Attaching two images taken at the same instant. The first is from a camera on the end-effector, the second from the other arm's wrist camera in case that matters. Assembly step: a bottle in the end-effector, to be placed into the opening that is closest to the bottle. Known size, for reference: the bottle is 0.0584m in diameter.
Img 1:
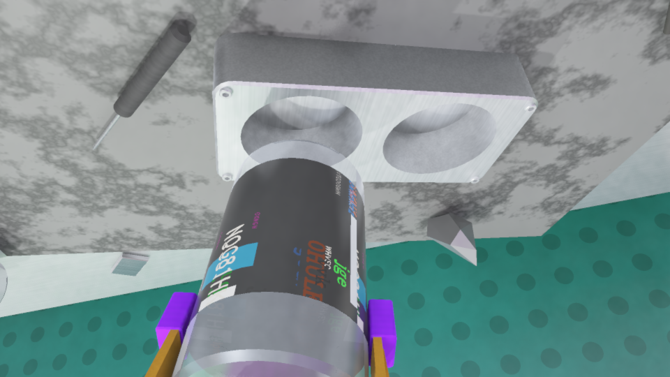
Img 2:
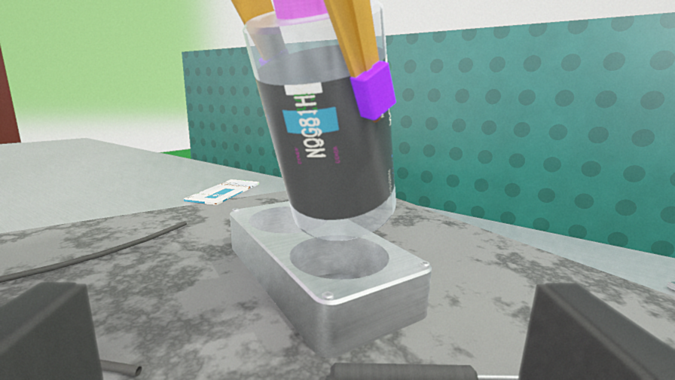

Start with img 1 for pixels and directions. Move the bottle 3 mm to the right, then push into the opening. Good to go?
No. Swing the bottle's back end 8 degrees to the right and 20 degrees away from the viewer, pivoting on its leading end. Then make that move, and push it straight in.
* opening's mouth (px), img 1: (302, 138)
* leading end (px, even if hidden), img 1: (300, 191)
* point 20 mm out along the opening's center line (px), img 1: (305, 172)
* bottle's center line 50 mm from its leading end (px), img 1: (288, 275)
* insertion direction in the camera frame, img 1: [-0.11, -0.85, 0.52]
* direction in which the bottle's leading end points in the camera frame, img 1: [0.02, -0.63, 0.78]
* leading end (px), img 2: (344, 207)
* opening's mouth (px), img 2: (339, 254)
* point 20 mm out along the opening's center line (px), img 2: (340, 222)
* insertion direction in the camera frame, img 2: [-0.02, 0.96, 0.26]
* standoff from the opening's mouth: 30 mm
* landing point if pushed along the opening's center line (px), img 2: (342, 256)
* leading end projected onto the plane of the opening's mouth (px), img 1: (295, 138)
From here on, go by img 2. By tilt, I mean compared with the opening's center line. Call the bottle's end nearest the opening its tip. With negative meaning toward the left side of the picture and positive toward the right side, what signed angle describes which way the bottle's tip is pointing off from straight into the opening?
+9°
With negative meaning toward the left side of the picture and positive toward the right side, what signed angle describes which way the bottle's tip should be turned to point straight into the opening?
-9°
